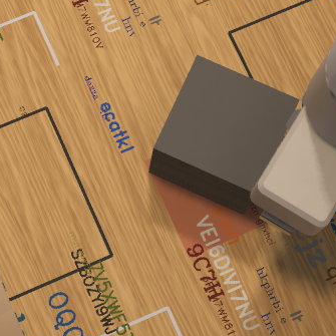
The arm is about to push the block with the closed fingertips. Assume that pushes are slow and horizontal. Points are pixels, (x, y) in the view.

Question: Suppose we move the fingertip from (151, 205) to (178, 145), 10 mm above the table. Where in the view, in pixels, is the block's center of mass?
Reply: (220, 137)

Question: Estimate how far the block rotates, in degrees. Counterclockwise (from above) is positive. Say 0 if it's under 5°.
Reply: -19
